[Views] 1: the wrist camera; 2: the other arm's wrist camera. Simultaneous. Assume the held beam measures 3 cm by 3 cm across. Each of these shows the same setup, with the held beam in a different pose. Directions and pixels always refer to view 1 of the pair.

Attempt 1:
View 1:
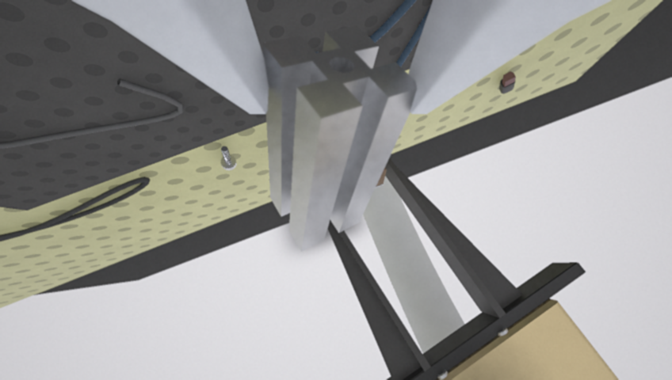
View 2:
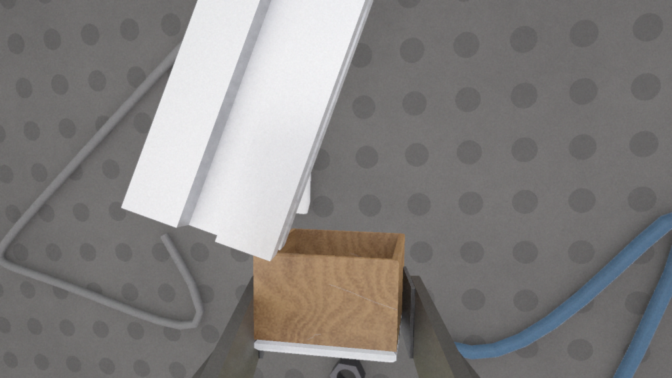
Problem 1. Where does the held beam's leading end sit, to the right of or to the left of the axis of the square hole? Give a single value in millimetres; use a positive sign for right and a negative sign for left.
-20.0
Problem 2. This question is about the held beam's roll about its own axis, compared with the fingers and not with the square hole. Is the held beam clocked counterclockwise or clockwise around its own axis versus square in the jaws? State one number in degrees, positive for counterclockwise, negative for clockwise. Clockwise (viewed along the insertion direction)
32
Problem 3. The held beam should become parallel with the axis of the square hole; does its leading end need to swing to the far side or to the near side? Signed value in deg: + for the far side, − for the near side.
12
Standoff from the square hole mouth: 6.7 mm

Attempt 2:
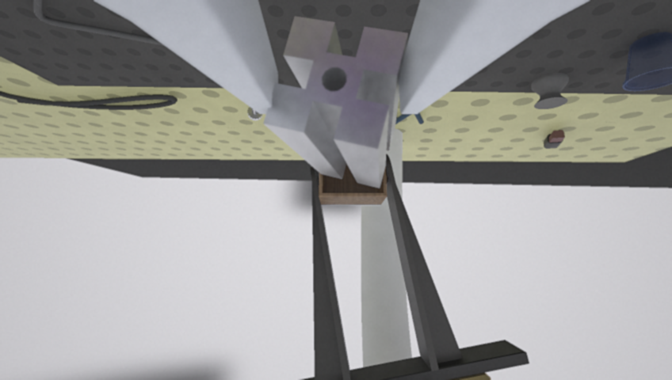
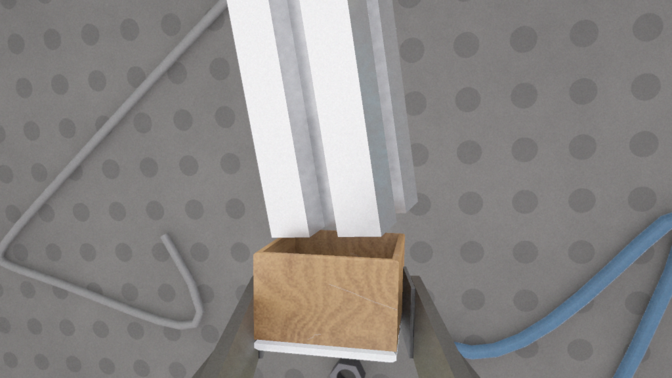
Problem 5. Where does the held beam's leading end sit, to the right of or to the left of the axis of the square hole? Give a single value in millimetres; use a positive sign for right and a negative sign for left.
1.4
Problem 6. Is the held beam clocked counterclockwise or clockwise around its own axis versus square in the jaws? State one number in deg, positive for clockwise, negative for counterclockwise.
15
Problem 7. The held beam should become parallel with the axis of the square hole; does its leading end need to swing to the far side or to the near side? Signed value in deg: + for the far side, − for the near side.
-9
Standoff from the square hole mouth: 5.6 mm

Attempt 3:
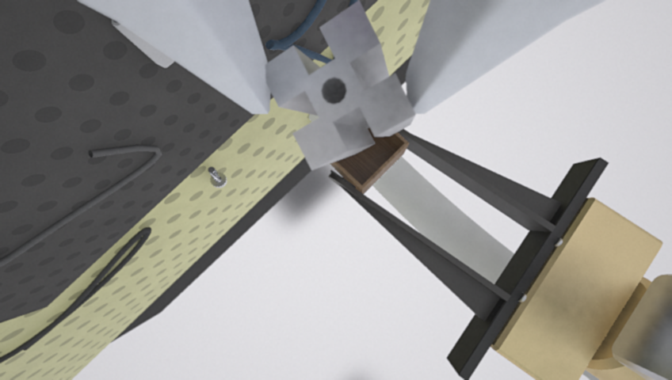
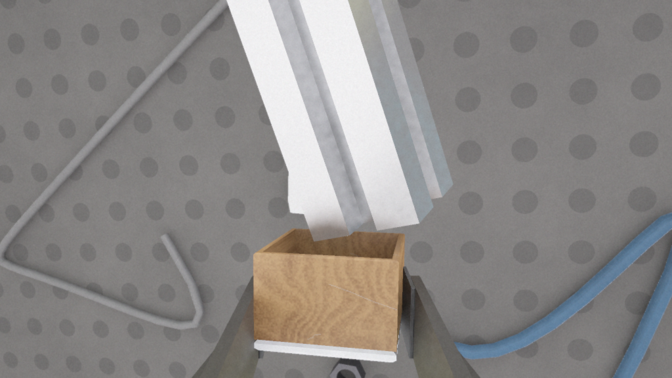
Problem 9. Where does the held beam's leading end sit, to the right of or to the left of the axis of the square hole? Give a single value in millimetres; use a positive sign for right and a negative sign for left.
3.2
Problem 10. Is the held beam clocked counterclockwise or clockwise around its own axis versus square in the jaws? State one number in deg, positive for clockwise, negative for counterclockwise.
-28
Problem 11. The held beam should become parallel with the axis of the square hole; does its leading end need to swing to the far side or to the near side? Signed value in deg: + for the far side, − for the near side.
-19
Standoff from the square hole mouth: 7.4 mm

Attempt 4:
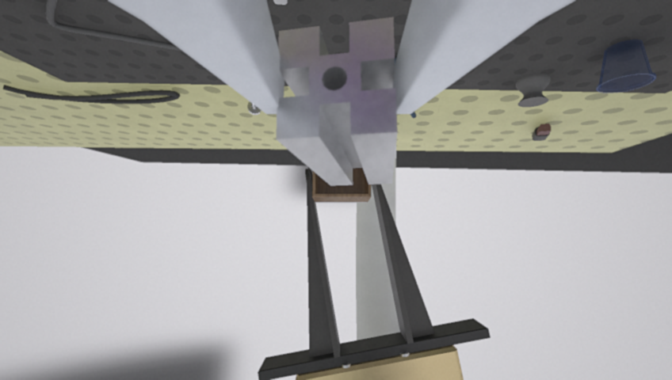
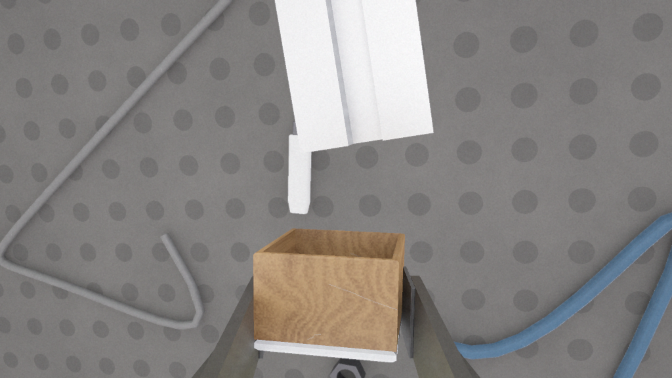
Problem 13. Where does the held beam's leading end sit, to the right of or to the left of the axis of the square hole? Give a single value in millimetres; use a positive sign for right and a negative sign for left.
8.7
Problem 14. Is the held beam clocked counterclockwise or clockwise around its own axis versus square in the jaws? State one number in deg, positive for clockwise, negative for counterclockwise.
0
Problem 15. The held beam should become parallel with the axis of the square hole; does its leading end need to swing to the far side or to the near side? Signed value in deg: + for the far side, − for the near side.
-5
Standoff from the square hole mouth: 26.8 mm
